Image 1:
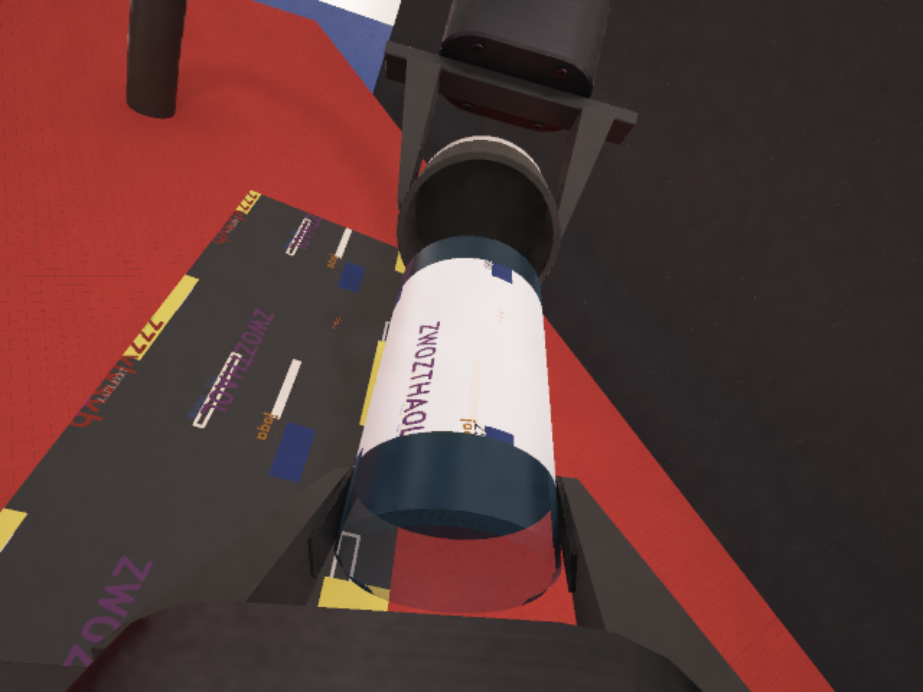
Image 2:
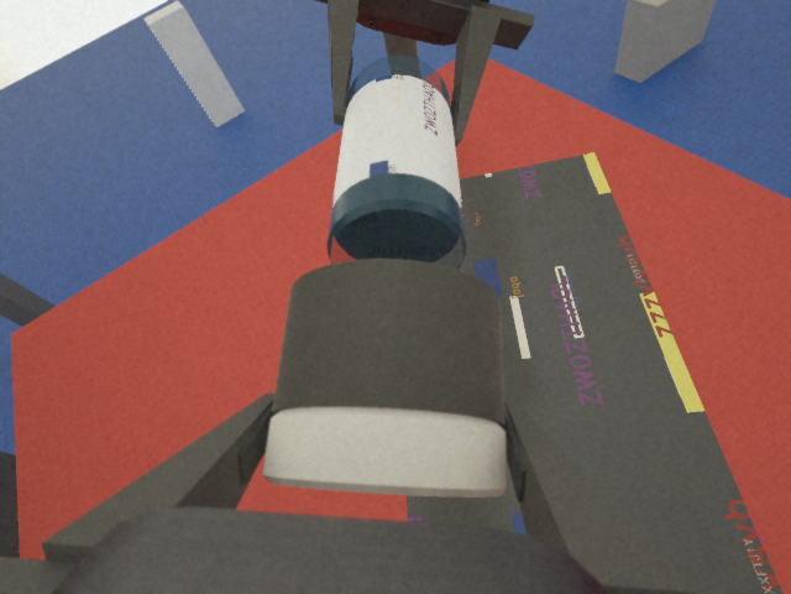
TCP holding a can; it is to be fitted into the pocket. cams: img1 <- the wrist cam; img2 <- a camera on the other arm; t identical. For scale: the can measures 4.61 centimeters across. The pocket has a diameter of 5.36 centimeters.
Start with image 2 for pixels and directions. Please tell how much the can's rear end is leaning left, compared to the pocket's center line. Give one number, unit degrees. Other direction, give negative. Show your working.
Leading end at [396, 257]
50 mm back along its center line: [397, 163]
If it were straight, that would be at [403, 136]
The difference has a component of 4.4 px left
At about 2.6 px/mm, that's 4.4 / 2.6 = 1.7 mm
Its rear end leans asin(1.7 / 50) = 2° that way, so its leading end points right
So: 2
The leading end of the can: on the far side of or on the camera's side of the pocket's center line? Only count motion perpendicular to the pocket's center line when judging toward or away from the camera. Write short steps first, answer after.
Image 2: leading end at [396, 257], pocket at [395, 304]
Image 1: leading end at [470, 292], pocket at [477, 238]
Let g be the gap along the axis, d the offset away from image 2's camera, and s the offset to the right in image 2
s ≈ -0.4 mm
In image 2 it looks 15.4 mm out along the axis: 0.94 g - 0.35 d = 15.4
In image 1 it looks 17.9 mm out along the axis: 0.28 g + 0.96 d - 0.07 s = 17.9
Solving: g = 21.0 mm, d = 12.5 mm
So: Far side
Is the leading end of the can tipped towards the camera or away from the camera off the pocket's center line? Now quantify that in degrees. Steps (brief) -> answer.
Leading end at [396, 257]
50 mm back along its center line: [397, 163]
If it were straight, that would be at [403, 136]
The difference has a component of 23.3 px away from the camera
At about 1.76 px/mm, that's 23.3 / 1.76 = 13.2 mm
Its rear end leans asin(13.2 / 50) = 15° that way, so its leading end points towards the camera
So: Towards, 15°
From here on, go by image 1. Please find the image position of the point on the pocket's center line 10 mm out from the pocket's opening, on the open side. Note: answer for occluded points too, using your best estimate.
[476, 246]
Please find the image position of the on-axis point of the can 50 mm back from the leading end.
[460, 410]
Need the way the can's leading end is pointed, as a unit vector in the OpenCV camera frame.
[0.07, -0.69, 0.72]
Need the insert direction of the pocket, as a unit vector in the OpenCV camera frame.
[0.06, -0.47, 0.88]
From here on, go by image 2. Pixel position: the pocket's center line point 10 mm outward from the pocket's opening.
[396, 272]
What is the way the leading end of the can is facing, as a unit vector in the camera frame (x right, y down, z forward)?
[-0.01, 0.80, -0.60]
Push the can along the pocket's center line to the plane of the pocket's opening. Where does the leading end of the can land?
[393, 317]
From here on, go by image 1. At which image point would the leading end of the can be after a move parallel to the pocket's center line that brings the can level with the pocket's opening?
[472, 271]
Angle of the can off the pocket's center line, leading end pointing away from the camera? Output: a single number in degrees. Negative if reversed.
-15
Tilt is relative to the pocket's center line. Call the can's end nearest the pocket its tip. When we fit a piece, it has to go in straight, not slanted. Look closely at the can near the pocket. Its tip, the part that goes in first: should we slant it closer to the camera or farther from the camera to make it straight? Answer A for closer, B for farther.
B
